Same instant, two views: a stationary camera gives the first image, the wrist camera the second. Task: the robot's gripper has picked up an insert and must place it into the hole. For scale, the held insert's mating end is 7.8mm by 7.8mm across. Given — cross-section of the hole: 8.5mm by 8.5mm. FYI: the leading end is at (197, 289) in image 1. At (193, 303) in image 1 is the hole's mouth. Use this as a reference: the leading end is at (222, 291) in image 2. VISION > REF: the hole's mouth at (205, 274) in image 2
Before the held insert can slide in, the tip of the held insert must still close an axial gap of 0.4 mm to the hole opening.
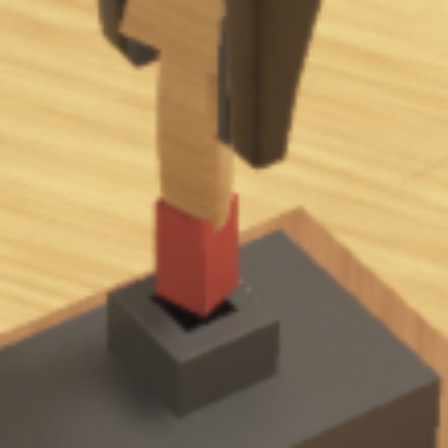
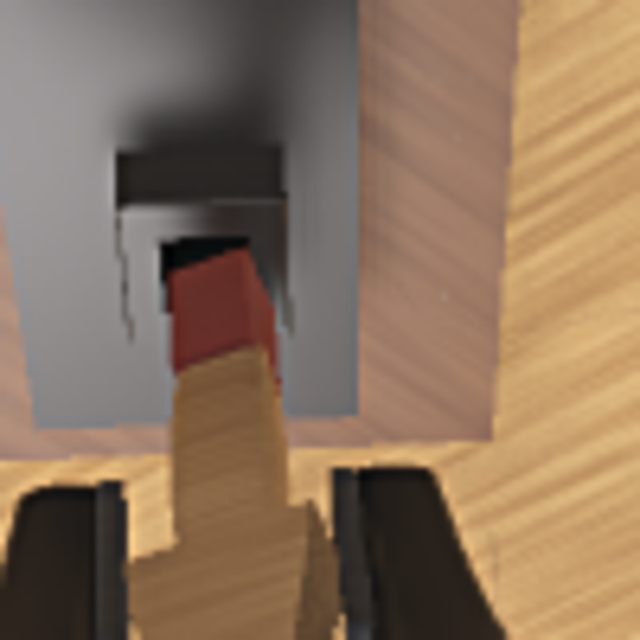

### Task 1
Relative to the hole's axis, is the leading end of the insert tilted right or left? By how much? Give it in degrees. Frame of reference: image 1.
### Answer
right, 2°

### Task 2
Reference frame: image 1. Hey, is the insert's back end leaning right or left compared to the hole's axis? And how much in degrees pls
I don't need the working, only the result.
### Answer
left, 2°

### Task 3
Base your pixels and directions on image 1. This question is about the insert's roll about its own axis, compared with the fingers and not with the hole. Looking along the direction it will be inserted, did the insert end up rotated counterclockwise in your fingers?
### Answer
Yes

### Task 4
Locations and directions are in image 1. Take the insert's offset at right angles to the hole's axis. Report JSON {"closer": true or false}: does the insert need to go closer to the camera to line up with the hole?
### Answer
{"closer": true}

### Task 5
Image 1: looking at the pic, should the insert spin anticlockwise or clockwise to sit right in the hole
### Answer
clockwise

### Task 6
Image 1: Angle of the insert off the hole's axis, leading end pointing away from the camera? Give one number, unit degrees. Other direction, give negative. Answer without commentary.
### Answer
+1

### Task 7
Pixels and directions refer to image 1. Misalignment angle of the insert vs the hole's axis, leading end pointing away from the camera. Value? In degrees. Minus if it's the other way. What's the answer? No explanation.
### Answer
+1

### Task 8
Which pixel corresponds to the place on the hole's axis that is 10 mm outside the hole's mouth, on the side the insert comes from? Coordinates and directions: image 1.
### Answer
(195, 242)

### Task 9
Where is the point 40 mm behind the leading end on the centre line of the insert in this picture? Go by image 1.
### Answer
(194, 45)

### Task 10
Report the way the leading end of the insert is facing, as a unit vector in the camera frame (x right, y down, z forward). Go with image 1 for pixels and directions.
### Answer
[0.06, 0.89, 0.45]

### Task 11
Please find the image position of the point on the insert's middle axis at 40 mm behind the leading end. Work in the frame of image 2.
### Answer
(232, 562)

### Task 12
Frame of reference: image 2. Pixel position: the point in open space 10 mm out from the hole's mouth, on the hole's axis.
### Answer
(206, 337)

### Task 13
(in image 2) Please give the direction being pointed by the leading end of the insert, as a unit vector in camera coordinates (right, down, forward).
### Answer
[-0.06, -0.68, 0.73]

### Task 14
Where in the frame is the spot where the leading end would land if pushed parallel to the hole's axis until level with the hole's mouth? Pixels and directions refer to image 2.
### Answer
(222, 288)

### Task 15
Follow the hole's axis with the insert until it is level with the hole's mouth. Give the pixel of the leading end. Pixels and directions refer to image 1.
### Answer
(197, 291)
